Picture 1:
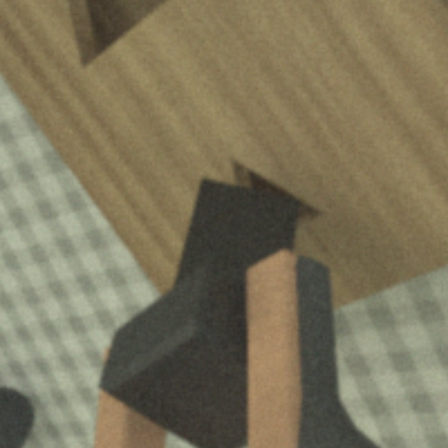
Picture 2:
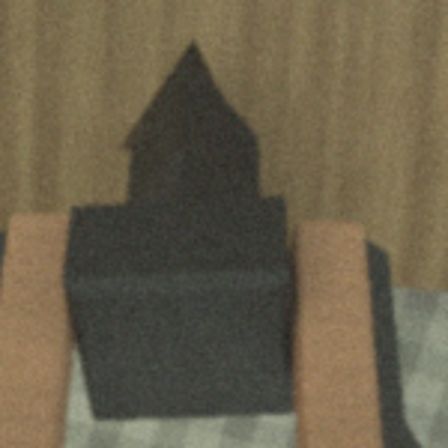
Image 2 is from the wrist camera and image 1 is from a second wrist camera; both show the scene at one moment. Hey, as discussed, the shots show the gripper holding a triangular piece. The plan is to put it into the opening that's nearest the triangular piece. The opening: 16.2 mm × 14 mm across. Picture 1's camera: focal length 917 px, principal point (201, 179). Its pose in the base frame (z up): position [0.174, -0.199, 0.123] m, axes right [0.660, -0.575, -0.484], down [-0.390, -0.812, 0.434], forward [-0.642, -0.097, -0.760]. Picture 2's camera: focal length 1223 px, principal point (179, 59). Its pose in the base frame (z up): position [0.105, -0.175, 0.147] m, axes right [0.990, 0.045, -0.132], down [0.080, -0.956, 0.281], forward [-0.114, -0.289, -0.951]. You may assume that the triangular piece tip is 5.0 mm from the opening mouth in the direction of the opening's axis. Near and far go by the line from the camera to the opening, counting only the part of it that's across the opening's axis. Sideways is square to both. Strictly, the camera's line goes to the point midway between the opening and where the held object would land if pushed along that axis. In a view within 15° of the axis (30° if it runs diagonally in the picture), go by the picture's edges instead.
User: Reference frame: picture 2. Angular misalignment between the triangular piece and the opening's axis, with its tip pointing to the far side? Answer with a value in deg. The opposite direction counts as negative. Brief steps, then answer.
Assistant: Tip at (191, 111)
30 mm back along its center line: (185, 327)
If it were straight, that would be at (148, 224)
The difference has a component of 94.3 px to the far side
At about 10.3 px/mm, that's 94.3 / 10.3 = 9.2 mm
Its back end leans asin(9.2 / 30) = 18° that way, so its tip points to the near side
Answer: -18

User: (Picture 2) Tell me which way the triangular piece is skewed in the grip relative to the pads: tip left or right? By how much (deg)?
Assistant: 0 deg

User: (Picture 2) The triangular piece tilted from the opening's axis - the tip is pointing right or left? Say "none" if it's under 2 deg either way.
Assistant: Left

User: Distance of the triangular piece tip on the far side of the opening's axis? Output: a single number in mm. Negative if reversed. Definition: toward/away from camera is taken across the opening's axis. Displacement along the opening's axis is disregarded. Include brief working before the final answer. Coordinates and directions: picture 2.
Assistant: Picture 2: tip at (191, 111), opening at (189, 117)
Picture 1: tip at (245, 209), opening at (266, 208)
Let g be the gap along the axis, d the offset away from picture 2's camera, and s the offset to the right in picture 2
s ≈ 0.0 mm
In picture 2 it looks -0.6 mm out along the axis: 0.35 g + 0.94 d = -0.6
In picture 1 it looks 2.1 mm out along the axis: 0.63 g + 0.41 d - 0.66 s = 2.1
Solving: g = 4.9 mm, d = -2.5 mm
Answer: -2.5

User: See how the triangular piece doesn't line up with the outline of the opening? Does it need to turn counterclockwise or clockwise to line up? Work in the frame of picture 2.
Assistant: clockwise

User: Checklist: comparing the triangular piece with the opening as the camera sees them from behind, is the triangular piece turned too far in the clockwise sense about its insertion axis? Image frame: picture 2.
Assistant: No
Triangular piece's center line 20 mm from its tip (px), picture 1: (224, 315)
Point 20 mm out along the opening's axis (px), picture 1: (201, 278)
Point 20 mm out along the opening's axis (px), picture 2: (164, 184)
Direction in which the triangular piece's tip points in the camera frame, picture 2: [0.02, -0.61, 0.79]
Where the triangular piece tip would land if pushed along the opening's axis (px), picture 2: (196, 97)
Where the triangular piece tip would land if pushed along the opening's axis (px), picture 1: (260, 193)
